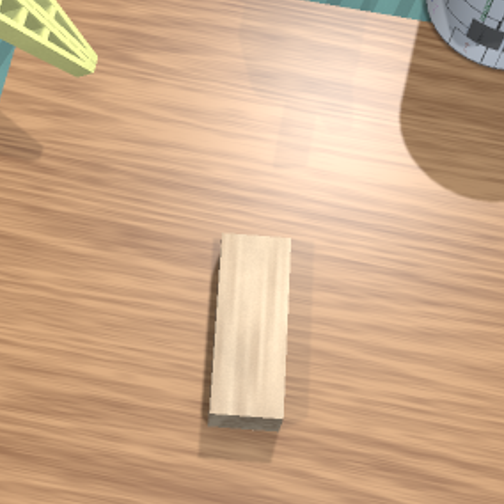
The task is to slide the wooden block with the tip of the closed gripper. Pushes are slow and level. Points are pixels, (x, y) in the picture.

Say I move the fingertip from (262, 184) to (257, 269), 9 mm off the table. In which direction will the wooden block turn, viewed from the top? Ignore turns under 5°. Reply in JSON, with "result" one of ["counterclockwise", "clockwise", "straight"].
{"result": "straight"}

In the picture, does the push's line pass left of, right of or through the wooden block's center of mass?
Through it

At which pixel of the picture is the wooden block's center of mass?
(250, 330)

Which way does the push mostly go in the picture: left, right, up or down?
down
